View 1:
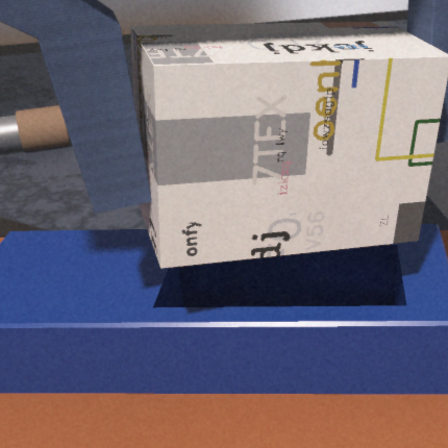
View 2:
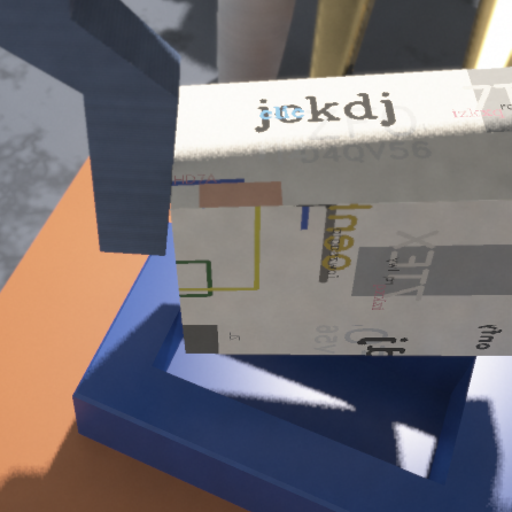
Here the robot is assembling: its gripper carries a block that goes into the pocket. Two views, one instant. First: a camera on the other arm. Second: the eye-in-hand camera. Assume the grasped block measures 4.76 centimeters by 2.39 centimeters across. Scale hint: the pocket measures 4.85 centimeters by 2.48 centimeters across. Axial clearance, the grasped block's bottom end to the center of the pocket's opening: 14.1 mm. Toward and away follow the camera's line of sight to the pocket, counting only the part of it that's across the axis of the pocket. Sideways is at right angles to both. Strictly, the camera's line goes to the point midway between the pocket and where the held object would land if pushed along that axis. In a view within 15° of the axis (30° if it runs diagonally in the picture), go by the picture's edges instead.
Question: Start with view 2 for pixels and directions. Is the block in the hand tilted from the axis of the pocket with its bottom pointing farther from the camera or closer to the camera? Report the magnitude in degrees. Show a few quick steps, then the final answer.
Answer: Bottom at (337, 290)
30 mm back along its center line: (356, 155)
If it were straight, that would be at (380, 164)
The difference has a component of 3.7 px farther from the camera
At about 5.59 px/mm, that's 3.7 / 5.59 = 0.7 mm
Its rear end leans asin(0.7 / 30) = 1° that way, so its bottom points closer to the camera
Answer: Closer, 1 deg
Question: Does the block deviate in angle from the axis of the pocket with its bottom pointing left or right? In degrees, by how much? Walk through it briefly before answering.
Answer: Bottom at (337, 290)
30 mm back along its center line: (356, 155)
If it were straight, that would be at (380, 164)
The difference has a component of 25.8 px left
At about 8.06 px/mm, that's 25.8 / 8.06 = 3.2 mm
Its rear end leans asin(3.2 / 30) = 6° that way, so its bottom points right
Answer: Right, 6 deg
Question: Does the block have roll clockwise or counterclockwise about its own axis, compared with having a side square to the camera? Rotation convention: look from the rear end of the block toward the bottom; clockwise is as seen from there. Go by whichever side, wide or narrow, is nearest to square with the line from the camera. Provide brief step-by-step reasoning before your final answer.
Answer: Across its bottom, its midline runs from (186, 292) to (500, 289)
Square to the camera, that would run from (190, 269) to (503, 315)
So it's rolled about 11° counterclockwise
Answer: Counterclockwise
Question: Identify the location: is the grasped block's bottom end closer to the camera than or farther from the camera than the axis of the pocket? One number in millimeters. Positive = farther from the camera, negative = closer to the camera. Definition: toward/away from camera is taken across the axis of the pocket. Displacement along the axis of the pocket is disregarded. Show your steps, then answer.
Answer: View 2: bottom at (337, 290), pocket at (312, 360)
View 1: bottom at (275, 223), pocket at (281, 274)
Let g be the gap along the axis, d the offset away from view 2's camera, and s the offset to the right in view 2
s ≈ 0.3 mm
In view 2 it looks 11.8 mm out along the axis: 0.5 g + 0.86 d = 11.8
In view 1 it looks 9.6 mm out along the axis: 0.87 g - 0.49 d + 0.03 s = 9.6
Solving: g = 14.1 mm, d = 5.5 mm
Answer: 5.5
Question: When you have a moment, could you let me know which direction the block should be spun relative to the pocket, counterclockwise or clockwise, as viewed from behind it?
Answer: Clockwise
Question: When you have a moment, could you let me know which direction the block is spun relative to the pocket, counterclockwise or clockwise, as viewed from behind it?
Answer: Counterclockwise
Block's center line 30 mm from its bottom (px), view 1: (285, 62)
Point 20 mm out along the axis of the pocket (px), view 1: (276, 183)
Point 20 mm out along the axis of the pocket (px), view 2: (333, 296)
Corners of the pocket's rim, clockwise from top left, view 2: (204, 258), (477, 354), (444, 485), (151, 365)
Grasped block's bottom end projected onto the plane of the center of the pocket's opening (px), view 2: (322, 335)
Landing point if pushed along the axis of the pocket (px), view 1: (279, 287)
